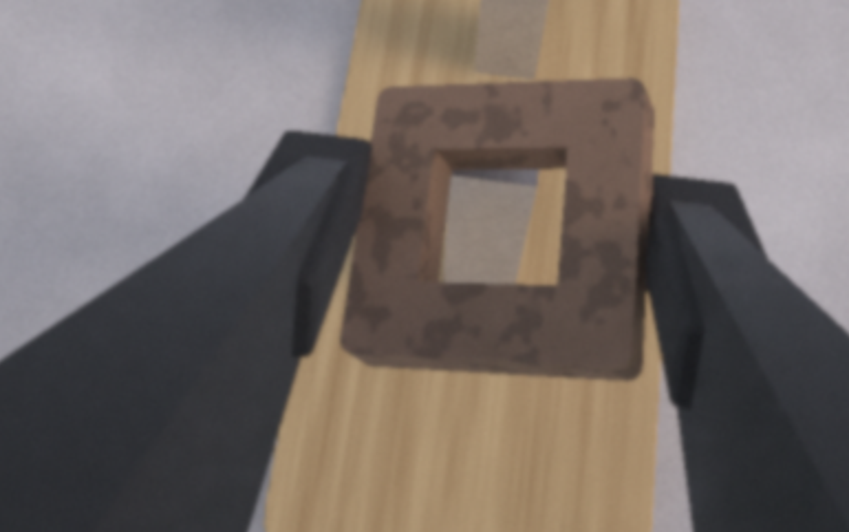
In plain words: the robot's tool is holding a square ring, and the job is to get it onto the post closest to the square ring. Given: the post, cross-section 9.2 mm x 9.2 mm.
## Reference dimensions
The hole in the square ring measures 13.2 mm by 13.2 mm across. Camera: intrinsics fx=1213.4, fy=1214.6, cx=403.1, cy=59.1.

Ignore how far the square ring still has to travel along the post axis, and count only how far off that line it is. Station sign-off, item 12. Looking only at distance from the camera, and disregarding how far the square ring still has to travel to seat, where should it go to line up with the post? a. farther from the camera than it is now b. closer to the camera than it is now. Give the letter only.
a
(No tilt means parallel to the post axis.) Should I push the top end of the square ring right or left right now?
Right
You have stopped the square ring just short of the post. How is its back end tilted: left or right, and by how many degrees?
Left, 19.4°
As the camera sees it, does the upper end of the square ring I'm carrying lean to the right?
No
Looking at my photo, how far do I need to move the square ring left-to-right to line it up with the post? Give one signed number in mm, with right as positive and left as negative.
-2.5 mm
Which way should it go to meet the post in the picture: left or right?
Left
